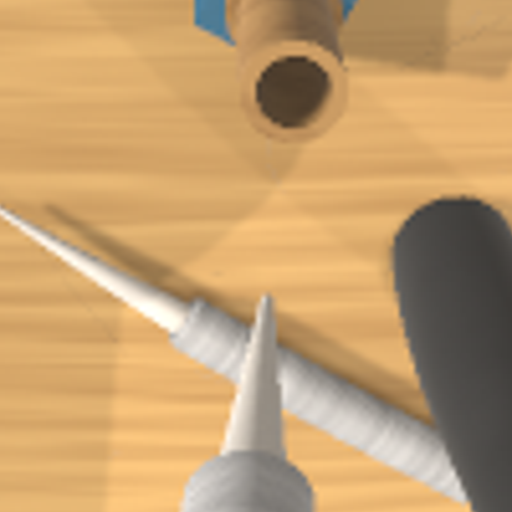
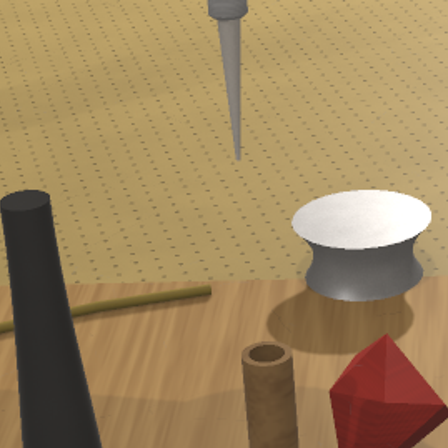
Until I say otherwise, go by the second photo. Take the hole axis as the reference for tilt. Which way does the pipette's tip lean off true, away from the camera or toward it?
Toward

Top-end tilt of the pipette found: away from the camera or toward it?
The top end is tilted 3.2° away from the camera.

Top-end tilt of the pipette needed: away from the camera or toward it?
The top end needs tilting 3.2° toward the camera.

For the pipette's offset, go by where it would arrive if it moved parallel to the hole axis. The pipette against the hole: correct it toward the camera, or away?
toward the camera

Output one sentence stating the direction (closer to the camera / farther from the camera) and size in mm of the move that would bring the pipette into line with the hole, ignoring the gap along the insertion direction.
Move it 6 mm closer to the camera.

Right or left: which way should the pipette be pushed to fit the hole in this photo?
It should be pushed to the right.
